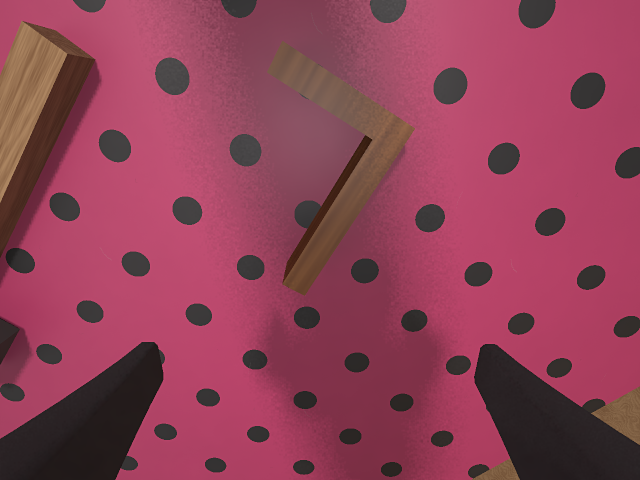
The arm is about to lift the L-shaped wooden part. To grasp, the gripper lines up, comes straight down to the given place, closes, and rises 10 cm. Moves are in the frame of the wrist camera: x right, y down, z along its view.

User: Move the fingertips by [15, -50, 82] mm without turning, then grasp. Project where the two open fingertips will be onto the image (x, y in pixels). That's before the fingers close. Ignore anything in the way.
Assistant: [263, 208] and [435, 210]

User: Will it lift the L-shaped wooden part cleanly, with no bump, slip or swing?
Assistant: No
